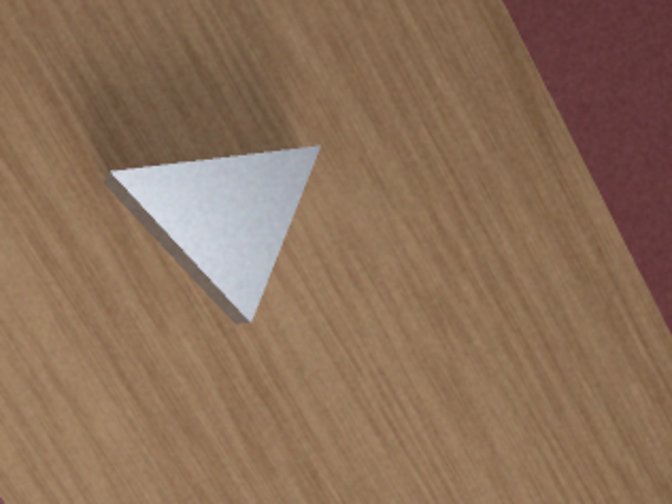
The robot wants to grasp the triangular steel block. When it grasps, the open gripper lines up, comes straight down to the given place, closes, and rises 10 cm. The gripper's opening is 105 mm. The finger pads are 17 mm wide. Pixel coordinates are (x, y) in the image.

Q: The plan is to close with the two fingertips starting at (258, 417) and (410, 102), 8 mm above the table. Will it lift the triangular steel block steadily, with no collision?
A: No.
